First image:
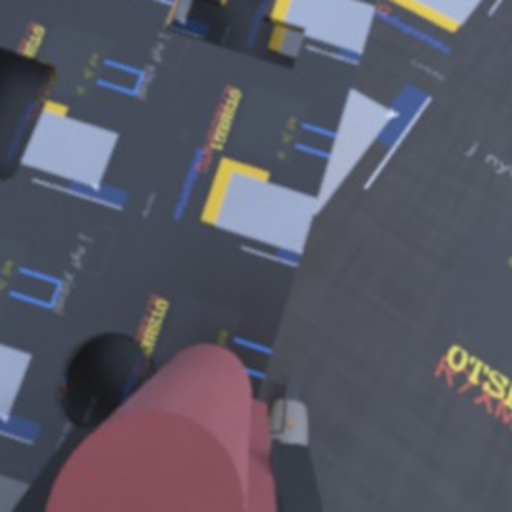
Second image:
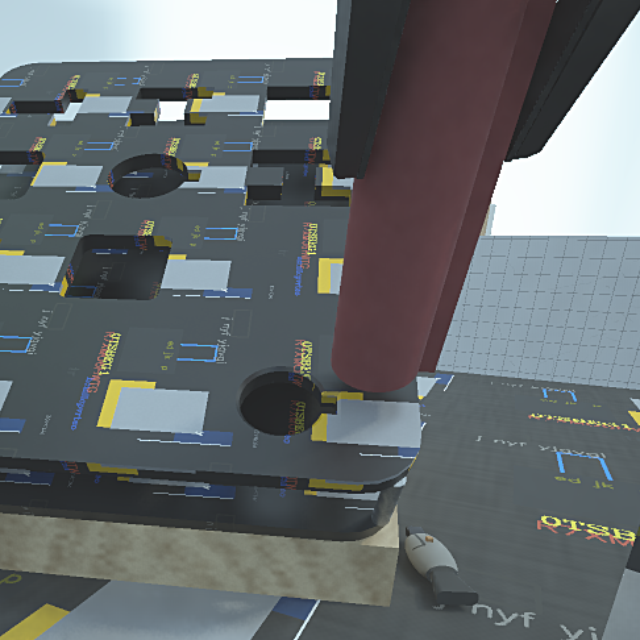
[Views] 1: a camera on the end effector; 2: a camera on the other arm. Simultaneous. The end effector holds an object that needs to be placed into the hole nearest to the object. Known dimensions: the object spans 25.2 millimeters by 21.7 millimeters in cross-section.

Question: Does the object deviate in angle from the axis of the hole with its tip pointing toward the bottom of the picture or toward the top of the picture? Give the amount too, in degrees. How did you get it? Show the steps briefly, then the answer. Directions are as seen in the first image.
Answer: Tip at (203, 395)
50 mm back along its center line: (179, 447)
If it were straight, that would be at (177, 470)
The difference has a component of 22.8 px toward the top of the picture
At about 7.17 px/mm, that's 22.8 / 7.17 = 3.2 mm
Its back end leans asin(3.2 / 50) = 4° that way, so its tip points toward the bottom of the picture
Answer: 4 degrees down
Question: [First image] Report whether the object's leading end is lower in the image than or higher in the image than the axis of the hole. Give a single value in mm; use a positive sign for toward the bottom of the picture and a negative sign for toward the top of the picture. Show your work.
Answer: Tip at (203, 395), hole at (106, 386)
Gap along the axis ≈ 8.8 mm
Pushed straight in, it lands at (206, 387)
Its miss has a component of 2.2 px toward the bottom of the picture
Scale that way ≈ 4.58 px/mm
Offset = 2.2 / 4.58 = 0.5 mm
Answer: 0.5
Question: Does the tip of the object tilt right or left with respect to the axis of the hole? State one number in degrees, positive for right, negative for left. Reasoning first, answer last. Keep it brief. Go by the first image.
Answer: Tip at (203, 395)
50 mm back along its center line: (179, 447)
If it were straight, that would be at (177, 470)
The difference has a component of 0.8 px right
At about 6.45 px/mm, that's 0.8 / 6.45 = 0.1 mm
Its back end leans asin(0.1 / 50) = 0° that way
Answer: 0
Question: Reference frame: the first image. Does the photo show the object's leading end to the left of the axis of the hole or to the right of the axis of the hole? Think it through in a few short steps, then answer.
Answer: Tip at (203, 395), hole at (106, 386)
Gap along the axis ≈ 8.8 mm
Pushed straight in, it lands at (206, 387)
Its miss has a component of 99.8 px right
Scale that way ≈ 4.23 px/mm
Offset = 99.8 / 4.23 = 23.6 mm
Answer: right
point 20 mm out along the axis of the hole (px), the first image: (85, 407)
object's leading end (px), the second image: (374, 361)
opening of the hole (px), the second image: (281, 399)
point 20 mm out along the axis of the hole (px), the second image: (284, 343)
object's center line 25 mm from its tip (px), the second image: (392, 273)
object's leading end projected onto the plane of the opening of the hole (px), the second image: (368, 385)
